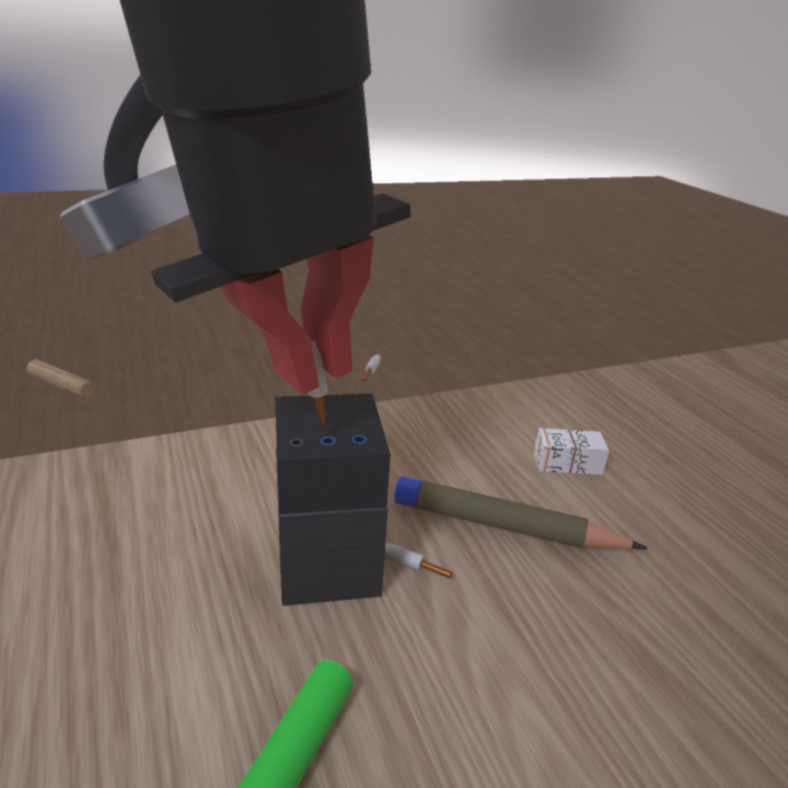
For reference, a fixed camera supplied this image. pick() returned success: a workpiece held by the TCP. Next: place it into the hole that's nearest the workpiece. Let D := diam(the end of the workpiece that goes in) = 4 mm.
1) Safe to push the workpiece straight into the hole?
Not yet. Swing the workpiece's upper end 8 degrees right and 6 degrees away from the camera, pivoting on its tip. Shift the workpiece 2.1 mm right. Then guide it straight in.
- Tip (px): x=323, y=423
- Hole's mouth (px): x=328, y=440
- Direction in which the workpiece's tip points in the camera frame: [0.07, 0.80, 0.60]
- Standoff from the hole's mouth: 9.3 mm
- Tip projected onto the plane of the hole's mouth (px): x=323, y=440
